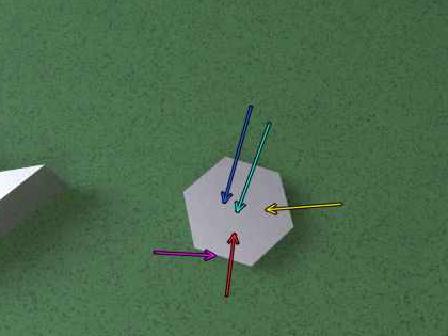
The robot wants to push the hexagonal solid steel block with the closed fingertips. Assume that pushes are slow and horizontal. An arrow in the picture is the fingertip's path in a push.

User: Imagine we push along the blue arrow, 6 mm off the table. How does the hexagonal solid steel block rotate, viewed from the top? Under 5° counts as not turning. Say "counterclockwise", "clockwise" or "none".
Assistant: counterclockwise
